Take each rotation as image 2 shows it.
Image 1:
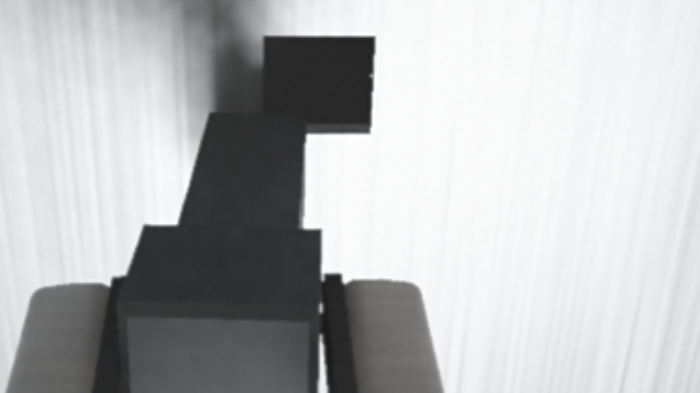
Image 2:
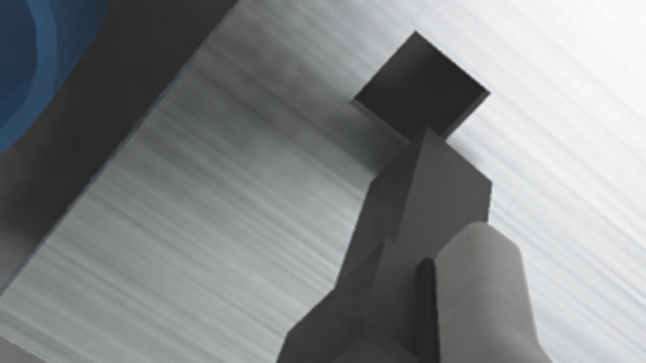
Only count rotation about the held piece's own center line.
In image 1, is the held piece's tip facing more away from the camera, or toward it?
away

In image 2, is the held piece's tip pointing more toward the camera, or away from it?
away

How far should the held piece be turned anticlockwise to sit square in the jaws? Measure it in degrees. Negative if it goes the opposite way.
0
